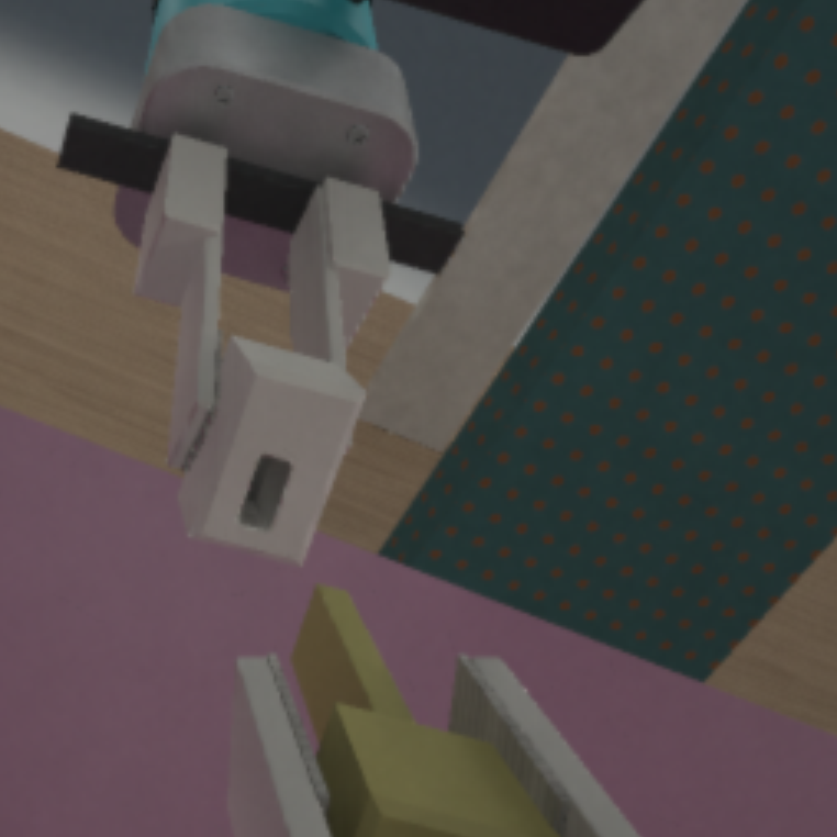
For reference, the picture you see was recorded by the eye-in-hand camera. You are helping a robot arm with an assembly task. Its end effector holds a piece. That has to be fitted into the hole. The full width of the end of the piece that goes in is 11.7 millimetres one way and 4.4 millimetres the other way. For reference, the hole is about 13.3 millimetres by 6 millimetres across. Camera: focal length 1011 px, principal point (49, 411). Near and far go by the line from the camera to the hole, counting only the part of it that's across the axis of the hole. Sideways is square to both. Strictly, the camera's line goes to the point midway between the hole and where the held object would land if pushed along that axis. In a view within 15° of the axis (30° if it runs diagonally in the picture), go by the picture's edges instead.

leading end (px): (318, 626)
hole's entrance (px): (265, 494)
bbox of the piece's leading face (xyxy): [289, 583, 348, 668]
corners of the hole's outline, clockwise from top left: (261, 454), (294, 463), (269, 532), (237, 523)
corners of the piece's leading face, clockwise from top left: (316, 583), (348, 591), (321, 668), (289, 660)
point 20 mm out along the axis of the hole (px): (288, 539)
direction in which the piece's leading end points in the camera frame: [0.07, -0.24, 0.97]
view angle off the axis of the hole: 23 degrees
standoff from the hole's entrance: 44.4 mm
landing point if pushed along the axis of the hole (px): (261, 504)
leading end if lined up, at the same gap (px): (324, 613)
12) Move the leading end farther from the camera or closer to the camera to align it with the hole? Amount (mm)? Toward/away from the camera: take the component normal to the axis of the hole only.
closer, 1.4 mm
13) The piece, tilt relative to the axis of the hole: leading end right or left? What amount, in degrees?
right, 1 degree
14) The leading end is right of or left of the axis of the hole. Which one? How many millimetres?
left, 1.4 mm
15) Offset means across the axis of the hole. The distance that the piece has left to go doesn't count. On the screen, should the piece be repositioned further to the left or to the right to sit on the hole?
It should be repositioned further to the right.
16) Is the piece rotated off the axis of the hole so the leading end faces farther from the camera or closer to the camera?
farther
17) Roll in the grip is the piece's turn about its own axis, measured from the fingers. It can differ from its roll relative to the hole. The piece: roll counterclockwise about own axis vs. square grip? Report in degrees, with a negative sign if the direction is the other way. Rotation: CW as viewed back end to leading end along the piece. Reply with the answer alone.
-14
